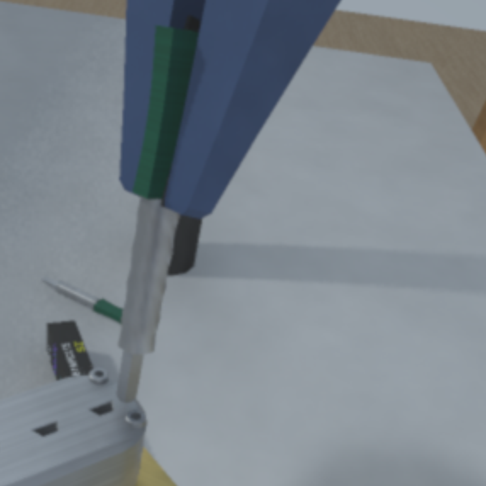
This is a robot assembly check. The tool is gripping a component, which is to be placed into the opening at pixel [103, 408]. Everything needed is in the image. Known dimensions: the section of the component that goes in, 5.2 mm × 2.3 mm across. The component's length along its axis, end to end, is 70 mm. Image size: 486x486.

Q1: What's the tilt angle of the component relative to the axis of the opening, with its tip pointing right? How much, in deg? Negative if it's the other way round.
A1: -2

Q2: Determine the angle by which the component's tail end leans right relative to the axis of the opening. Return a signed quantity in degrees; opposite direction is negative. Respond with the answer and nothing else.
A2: 2

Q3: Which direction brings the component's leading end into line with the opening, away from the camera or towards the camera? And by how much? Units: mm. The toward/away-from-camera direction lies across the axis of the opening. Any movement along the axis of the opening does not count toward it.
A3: towards, 1.6 mm

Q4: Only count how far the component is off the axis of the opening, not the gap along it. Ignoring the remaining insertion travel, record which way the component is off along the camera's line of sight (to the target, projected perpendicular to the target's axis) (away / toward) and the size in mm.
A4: Away, 1.6 mm

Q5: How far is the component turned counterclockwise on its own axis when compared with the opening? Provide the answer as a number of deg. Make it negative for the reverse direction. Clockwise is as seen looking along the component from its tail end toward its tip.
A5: 1

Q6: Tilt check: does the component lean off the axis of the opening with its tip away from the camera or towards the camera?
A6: towards

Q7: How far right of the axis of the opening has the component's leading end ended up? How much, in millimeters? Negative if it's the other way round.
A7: 5.2

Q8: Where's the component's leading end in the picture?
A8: (127, 401)

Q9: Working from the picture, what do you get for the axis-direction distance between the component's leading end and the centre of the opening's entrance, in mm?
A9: 1.7 mm

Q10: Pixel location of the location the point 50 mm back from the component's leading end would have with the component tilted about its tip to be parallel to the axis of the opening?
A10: (154, 182)

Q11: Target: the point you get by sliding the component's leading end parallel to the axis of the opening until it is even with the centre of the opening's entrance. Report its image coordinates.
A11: (126, 406)
